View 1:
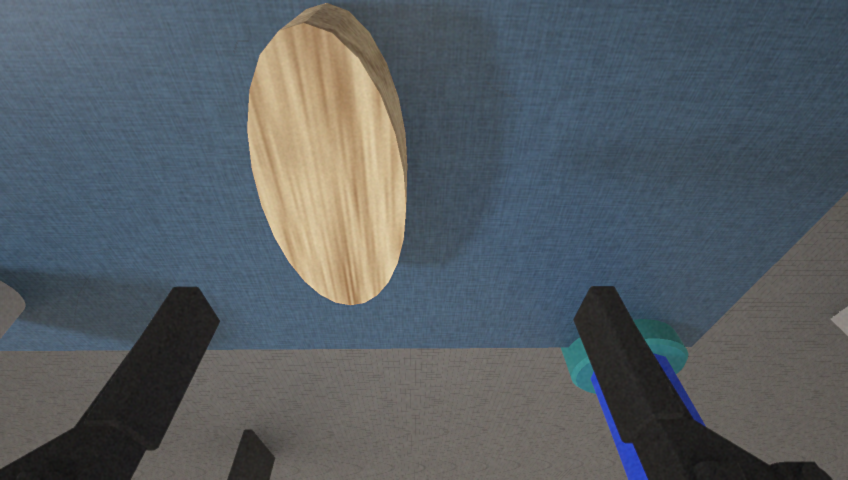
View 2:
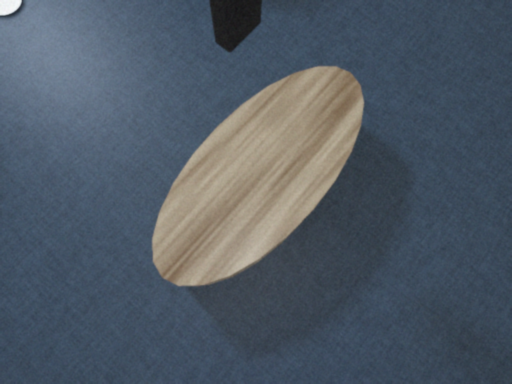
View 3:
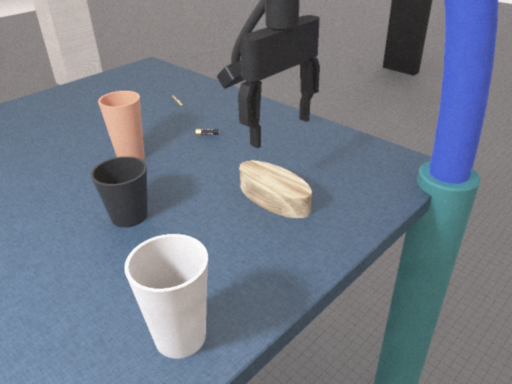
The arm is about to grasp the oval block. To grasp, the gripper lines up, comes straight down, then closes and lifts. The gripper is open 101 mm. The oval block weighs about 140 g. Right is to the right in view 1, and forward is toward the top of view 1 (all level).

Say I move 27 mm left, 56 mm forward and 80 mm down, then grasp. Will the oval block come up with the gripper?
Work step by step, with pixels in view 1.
Open fingertips: (164, 6) and (467, 12)
Their height above the table: 16 mm
Way in: clear.
The fingers overlap it by 20 mm from their tips.
They meet a corner or a slope.
That's too steep for friction to hold.
Answer: No.

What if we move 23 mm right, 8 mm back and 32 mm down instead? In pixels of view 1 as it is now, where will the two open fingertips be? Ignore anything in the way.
(325, 243) and (606, 243)

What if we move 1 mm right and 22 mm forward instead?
(174, 244) and (611, 245)

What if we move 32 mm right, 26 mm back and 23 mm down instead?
(355, 294) and (623, 293)

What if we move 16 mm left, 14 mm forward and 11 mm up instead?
(88, 304) and (543, 303)

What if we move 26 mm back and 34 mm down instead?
(275, 276) and (531, 275)

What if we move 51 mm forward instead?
(88, 119) and (666, 125)
